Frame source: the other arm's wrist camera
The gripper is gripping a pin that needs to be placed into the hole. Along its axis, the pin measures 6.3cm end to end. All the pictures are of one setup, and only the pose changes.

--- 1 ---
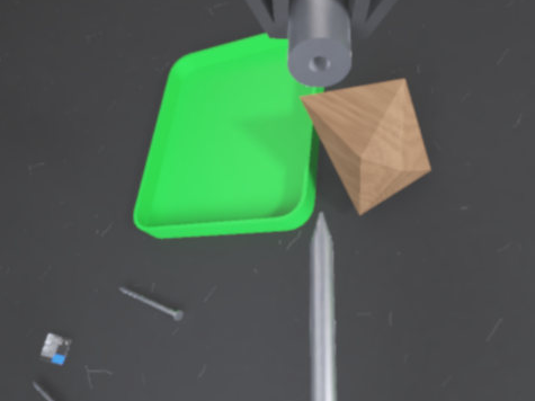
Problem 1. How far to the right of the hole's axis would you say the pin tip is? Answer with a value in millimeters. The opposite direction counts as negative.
0

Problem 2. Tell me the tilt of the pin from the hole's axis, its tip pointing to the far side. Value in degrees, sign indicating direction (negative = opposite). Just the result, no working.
0

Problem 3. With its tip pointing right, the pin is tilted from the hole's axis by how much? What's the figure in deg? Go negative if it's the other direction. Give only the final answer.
0

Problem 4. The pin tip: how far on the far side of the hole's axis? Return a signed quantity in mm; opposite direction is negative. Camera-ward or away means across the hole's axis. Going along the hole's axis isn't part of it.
0

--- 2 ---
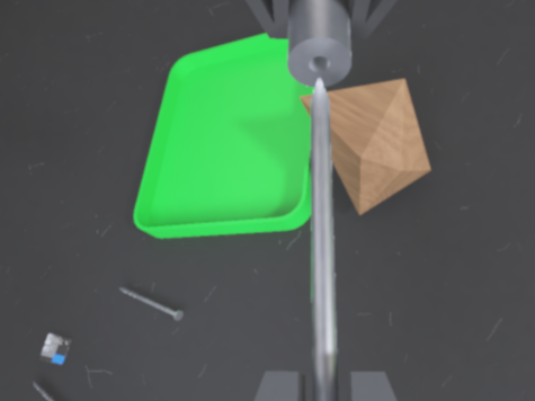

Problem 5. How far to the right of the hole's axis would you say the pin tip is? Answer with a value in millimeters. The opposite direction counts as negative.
0

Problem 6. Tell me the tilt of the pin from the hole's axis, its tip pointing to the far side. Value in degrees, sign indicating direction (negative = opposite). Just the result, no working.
0

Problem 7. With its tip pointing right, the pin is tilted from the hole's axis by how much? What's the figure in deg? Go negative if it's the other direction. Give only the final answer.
0

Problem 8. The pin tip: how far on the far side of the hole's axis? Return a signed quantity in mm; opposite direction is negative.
0

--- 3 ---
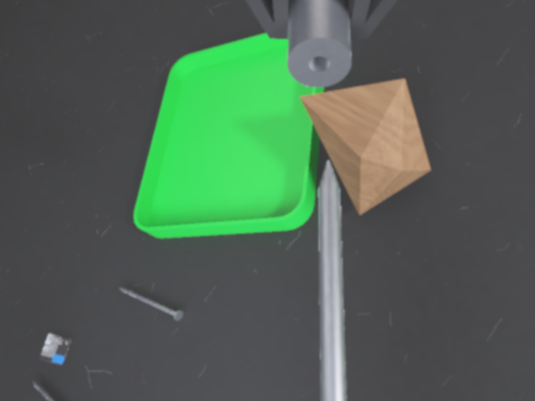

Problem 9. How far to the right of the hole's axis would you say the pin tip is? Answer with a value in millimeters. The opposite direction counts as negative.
1

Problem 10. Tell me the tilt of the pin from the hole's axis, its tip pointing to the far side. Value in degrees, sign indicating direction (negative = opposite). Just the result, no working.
0

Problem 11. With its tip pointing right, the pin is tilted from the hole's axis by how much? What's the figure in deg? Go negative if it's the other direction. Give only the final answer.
0

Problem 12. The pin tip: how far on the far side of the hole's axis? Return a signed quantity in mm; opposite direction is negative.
0

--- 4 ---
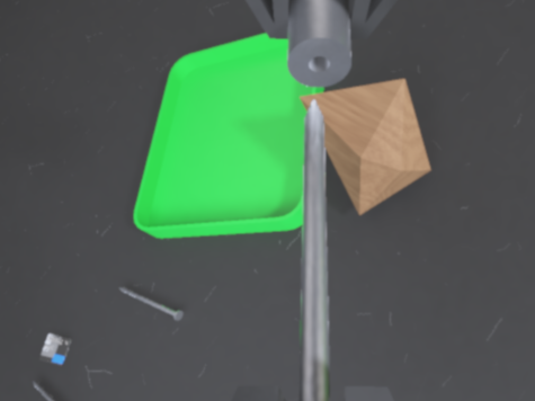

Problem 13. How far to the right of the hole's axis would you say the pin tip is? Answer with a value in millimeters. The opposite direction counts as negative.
-1

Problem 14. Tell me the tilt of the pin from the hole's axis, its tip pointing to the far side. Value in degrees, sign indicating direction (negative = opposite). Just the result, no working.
12

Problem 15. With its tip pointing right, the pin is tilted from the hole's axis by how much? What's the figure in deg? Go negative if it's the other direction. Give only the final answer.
0

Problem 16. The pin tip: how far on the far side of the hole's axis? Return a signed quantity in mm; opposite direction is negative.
1

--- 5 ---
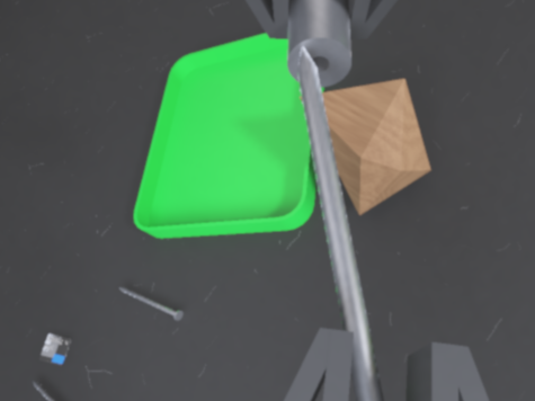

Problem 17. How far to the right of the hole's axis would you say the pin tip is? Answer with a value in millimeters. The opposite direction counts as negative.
-3

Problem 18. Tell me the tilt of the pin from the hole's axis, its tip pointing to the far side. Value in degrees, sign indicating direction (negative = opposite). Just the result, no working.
-1

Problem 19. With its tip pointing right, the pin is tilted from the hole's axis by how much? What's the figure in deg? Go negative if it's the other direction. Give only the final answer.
-9

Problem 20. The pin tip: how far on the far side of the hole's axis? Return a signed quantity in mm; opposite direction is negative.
-4

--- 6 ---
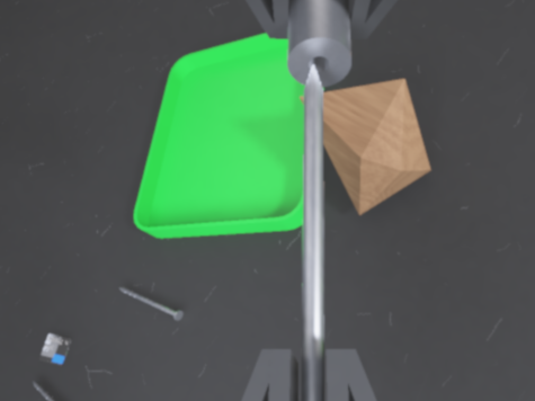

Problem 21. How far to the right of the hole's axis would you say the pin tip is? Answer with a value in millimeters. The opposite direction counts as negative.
-1

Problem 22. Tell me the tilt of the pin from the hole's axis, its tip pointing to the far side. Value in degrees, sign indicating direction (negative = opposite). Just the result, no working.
-8

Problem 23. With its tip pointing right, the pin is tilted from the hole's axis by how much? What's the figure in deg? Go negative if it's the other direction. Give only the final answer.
0

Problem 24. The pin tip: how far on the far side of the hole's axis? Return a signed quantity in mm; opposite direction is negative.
-1

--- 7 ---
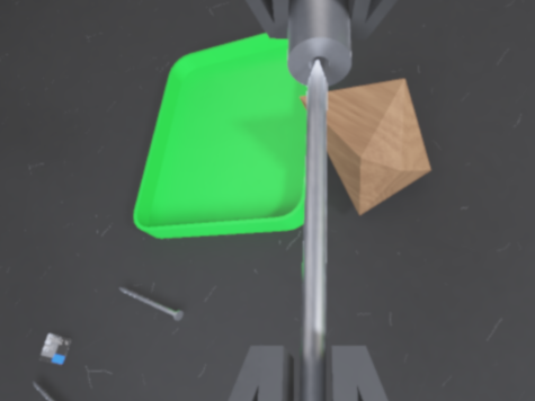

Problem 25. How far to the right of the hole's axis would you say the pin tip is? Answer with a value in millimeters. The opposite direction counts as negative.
0

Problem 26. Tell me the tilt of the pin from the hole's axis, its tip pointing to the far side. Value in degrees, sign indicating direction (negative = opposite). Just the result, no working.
0

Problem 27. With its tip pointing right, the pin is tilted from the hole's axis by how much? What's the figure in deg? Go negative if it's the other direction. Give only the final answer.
1

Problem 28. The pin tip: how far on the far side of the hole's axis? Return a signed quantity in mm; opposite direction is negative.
-2

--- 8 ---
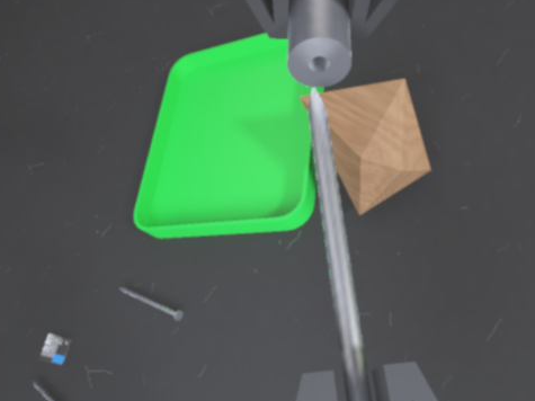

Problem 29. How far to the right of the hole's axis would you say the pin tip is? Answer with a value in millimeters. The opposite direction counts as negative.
-1

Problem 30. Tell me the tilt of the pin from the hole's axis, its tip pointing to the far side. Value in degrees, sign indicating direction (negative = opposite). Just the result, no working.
0

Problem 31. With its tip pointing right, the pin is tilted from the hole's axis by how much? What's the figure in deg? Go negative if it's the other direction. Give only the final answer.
-6

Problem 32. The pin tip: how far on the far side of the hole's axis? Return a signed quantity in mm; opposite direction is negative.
2
